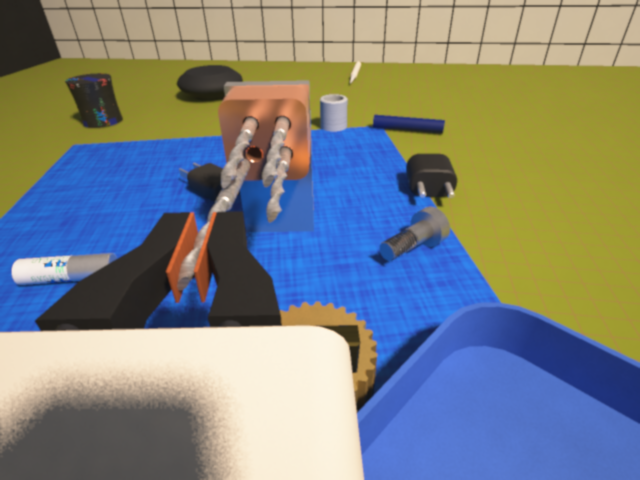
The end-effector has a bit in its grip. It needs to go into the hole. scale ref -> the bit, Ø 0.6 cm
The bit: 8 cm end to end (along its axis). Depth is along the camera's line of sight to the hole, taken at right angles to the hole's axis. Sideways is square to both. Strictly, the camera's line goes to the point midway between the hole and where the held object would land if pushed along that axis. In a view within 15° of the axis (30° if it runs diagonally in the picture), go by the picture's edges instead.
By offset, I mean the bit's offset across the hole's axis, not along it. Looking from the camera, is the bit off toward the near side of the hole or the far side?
Near side

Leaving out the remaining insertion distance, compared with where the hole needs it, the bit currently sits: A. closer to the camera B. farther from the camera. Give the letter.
A

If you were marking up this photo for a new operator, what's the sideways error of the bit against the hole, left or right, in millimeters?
Left, 3 mm

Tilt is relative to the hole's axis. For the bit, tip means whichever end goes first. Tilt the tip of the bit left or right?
Left
